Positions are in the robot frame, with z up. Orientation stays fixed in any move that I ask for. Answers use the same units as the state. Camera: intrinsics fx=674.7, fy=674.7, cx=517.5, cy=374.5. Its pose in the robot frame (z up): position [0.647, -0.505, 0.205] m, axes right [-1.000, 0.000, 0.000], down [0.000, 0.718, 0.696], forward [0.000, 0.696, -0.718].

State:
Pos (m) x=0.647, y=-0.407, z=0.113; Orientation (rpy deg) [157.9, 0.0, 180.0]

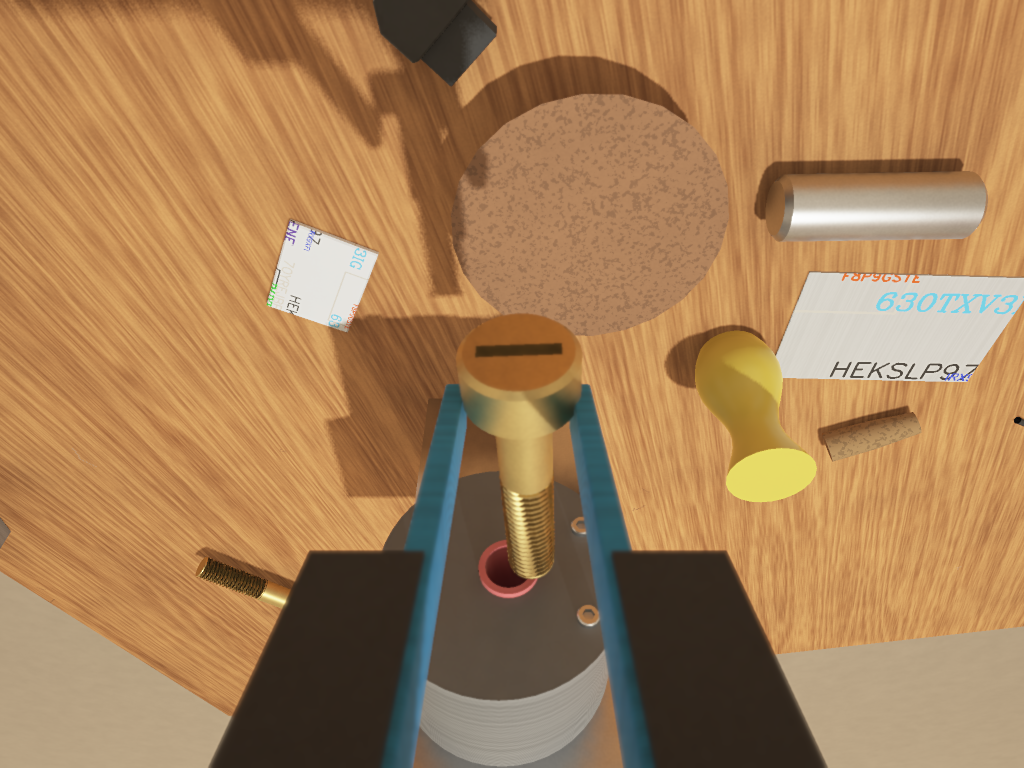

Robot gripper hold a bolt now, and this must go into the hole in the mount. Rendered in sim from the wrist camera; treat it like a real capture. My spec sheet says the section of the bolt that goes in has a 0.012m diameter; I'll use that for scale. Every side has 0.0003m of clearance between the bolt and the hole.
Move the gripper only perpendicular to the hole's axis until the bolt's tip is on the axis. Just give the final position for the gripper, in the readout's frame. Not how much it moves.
x=0.653, y=-0.407, z=0.110
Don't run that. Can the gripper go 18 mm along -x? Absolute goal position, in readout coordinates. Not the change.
x=0.629, y=-0.407, z=0.113
